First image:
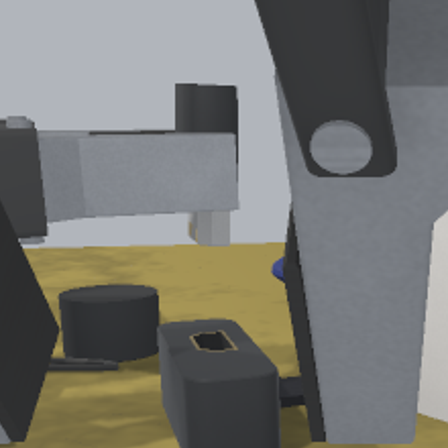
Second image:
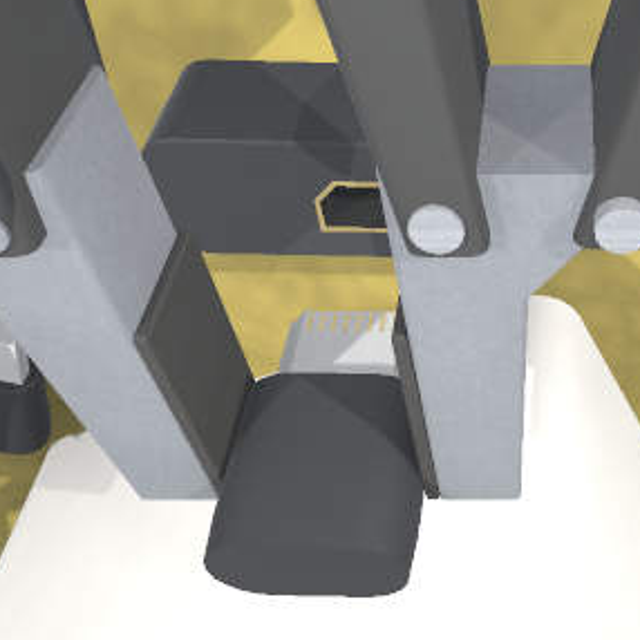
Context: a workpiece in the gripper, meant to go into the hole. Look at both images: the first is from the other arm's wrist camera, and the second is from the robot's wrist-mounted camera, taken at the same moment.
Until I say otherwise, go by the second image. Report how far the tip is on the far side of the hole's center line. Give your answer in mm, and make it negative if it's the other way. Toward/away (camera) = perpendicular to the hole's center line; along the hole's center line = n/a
+0.2
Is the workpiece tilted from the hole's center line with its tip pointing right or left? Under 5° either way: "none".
none
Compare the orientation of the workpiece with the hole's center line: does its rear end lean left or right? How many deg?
Left, 1°
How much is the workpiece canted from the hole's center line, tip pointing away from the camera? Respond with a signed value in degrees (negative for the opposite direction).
-2
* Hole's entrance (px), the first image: [212, 341]
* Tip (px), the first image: [207, 240]
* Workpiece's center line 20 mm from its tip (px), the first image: [206, 158]
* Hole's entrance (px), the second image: [384, 208]
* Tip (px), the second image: [360, 327]
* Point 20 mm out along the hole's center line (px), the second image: [366, 297]
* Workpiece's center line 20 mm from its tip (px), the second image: [334, 447]
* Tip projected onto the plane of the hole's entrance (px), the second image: [384, 209]
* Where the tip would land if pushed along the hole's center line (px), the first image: [213, 341]
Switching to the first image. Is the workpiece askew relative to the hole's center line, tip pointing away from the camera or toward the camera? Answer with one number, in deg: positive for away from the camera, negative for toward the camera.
+1
